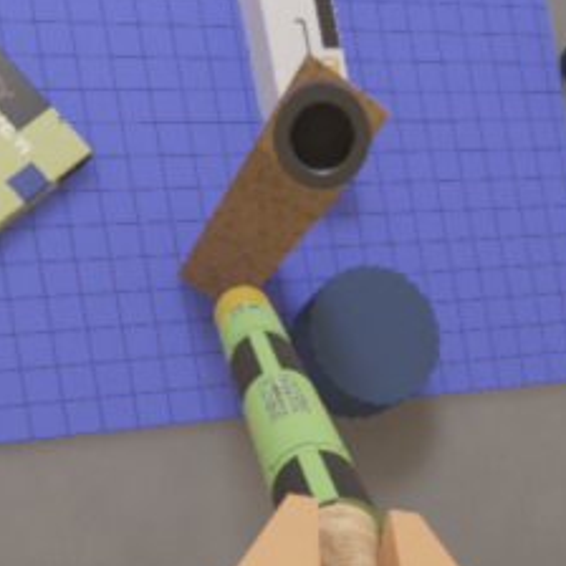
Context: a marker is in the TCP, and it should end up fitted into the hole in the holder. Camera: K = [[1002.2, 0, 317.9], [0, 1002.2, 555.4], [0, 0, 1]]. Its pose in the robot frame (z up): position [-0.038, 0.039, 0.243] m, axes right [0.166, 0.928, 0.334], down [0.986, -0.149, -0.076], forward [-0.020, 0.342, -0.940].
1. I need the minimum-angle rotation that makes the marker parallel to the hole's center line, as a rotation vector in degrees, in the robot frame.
[9, -1, -6]
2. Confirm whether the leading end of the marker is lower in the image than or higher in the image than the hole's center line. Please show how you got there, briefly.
Leading end at [243, 314], hole at [322, 137]
Gap along the axis ≈ 3.6 mm
Pushed straight in, it lands at [244, 311]
Its miss has a component of 172.8 px down in the image
Scale that way ≈ 4.32 px/mm
Offset = 172.8 / 4.32 = 40.0 mm
Final answer: Lower
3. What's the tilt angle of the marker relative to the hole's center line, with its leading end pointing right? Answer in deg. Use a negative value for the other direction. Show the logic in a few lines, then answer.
Leading end at [243, 314]
50 mm back along its center line: [271, 381]
If it were straight, that would be at [226, 376]
The difference has a component of 43.7 px right
At about 4.93 px/mm, that's 43.7 / 4.93 = 8.9 mm
Its rear end leans asin(8.9 / 50) = 10° that way, so its leading end points left
Final answer: -10
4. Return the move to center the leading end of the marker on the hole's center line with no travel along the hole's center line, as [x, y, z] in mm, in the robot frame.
[-31.4, 16.9, 26.6]
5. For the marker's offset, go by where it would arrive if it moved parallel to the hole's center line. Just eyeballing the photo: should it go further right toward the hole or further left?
It should go further right.
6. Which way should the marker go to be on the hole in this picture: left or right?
right
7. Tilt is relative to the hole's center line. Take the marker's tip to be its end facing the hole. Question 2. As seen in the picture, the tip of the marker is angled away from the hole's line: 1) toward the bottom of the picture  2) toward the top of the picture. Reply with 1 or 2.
2
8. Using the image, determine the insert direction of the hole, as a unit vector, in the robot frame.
[-0.48, 0.37, -0.80]
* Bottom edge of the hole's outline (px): [321, 171]
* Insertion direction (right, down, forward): [0.00, -0.46, 0.89]
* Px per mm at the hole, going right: 4.3
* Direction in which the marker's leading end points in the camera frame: [-0.18, -0.48, 0.86]
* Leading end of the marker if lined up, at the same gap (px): [322, 139]
